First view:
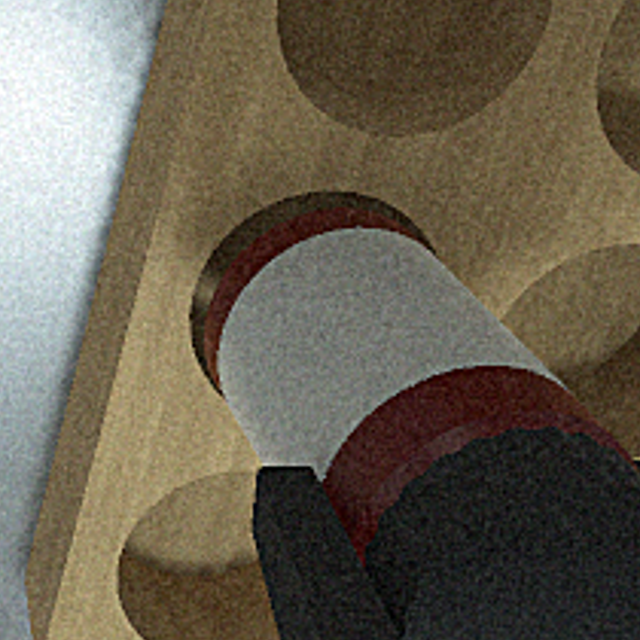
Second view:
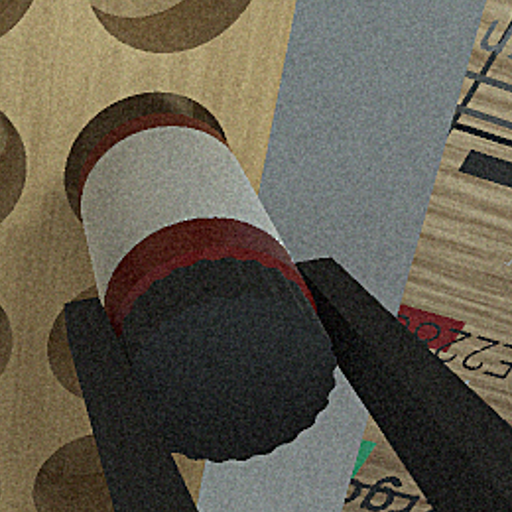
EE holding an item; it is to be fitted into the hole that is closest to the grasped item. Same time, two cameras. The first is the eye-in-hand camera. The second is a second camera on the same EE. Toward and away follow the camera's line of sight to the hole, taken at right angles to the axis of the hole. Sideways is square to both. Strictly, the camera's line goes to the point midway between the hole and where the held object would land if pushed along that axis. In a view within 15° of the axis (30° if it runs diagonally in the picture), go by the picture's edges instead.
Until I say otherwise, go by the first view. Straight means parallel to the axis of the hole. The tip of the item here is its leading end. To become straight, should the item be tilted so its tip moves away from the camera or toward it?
It should be tilted so its tip moves away from the camera.
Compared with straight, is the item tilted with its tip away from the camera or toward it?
It's tilted with its tip toward the camera.
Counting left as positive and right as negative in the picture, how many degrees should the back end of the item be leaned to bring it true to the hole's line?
5°
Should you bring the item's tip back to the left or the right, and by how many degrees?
The right, 5°
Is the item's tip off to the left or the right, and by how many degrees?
The left, 5°
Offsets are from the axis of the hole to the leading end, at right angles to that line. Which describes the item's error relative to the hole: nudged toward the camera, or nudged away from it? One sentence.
It's nudged toward the camera.
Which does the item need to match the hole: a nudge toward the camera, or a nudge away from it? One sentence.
It needs a nudge away from the camera.
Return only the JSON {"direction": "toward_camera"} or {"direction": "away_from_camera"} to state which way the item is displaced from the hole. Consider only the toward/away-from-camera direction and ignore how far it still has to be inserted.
{"direction": "toward_camera"}
